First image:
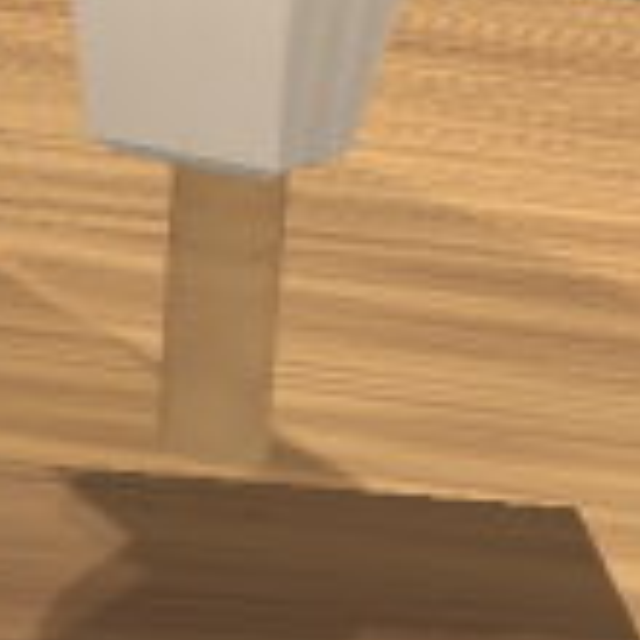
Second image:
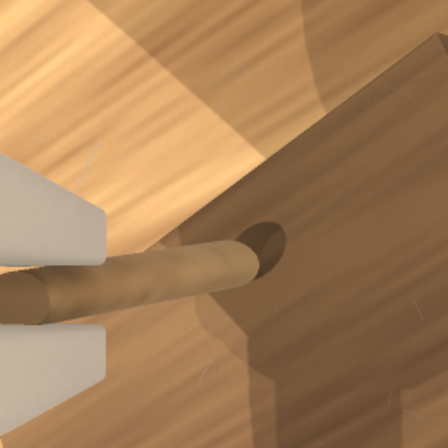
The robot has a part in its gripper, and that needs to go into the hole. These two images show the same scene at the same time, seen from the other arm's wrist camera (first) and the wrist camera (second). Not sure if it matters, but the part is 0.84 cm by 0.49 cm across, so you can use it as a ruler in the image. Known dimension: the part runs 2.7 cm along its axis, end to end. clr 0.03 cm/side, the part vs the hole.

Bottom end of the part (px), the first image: (211, 449)
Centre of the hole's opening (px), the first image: (203, 511)
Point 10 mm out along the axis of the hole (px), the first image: (217, 378)
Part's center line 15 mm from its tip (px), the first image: (225, 249)
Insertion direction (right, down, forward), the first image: [-0.11, 0.94, 0.33]
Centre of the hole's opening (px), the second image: (255, 251)
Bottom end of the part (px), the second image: (227, 264)
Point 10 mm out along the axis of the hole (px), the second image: (189, 253)
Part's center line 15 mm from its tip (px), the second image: (119, 282)
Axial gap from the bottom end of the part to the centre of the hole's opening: 5.1 mm
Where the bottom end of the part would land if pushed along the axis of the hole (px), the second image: (259, 263)
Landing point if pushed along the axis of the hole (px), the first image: (204, 517)

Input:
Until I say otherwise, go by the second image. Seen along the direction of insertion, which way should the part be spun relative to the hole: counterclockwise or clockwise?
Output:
It should be spun counterclockwise.

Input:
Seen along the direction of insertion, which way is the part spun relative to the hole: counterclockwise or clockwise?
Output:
It's spun clockwise.

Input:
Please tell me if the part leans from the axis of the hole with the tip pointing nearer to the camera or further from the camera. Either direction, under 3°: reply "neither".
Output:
neither
